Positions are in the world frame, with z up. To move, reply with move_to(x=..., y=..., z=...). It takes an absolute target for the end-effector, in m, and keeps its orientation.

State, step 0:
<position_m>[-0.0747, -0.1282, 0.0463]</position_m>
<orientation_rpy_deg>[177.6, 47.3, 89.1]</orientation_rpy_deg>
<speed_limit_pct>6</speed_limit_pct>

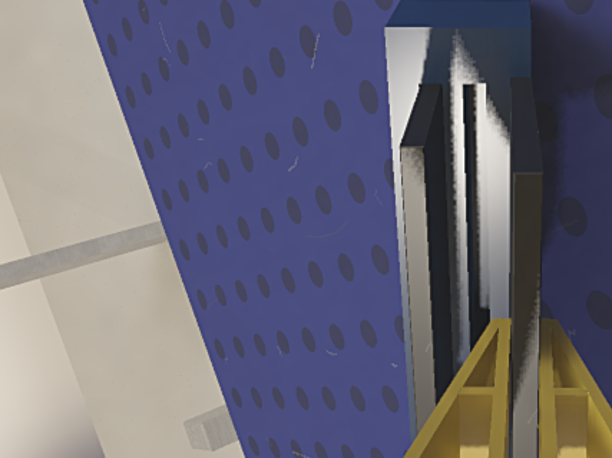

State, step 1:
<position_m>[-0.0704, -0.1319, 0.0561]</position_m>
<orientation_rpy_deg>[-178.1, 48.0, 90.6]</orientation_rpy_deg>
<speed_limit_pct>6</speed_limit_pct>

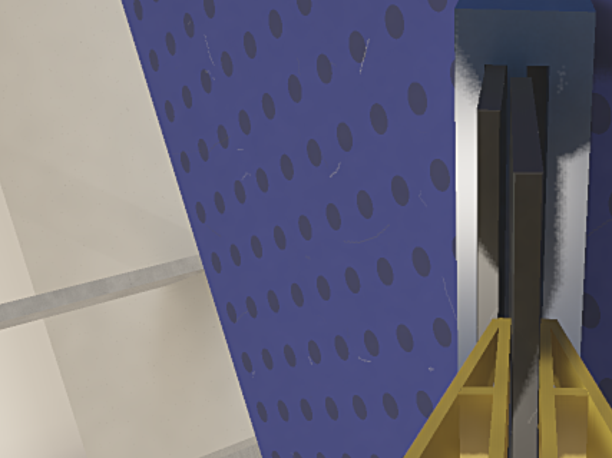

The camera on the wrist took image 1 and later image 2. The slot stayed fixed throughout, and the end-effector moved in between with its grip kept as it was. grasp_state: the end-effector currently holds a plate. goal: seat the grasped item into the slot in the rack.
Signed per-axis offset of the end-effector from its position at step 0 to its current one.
[0.0043, -0.0037, 0.0098]
